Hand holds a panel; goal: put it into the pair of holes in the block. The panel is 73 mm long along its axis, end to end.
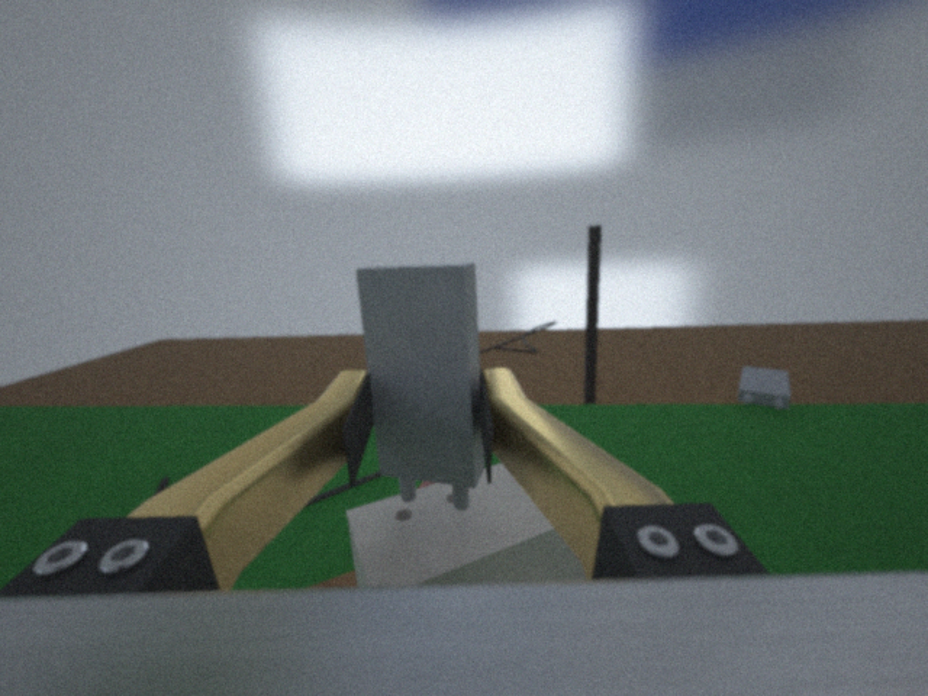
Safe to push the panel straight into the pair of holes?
No. Roll the panel 42° anticlockwise, as seen from its back end. Shift the panel 1.7 mm to the left and 5.7 mm further from the camera. Then slide it straight in.

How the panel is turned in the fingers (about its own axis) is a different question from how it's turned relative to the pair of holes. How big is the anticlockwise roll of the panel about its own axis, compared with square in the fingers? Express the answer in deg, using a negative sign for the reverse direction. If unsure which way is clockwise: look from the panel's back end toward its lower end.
-19
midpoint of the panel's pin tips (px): (434, 502)
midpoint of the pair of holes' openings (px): (429, 506)
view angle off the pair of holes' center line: 54°
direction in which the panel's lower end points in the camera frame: [0.05, 0.96, 0.26]
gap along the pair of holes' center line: 5.2 mm
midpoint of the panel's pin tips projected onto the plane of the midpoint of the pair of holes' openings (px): (435, 516)
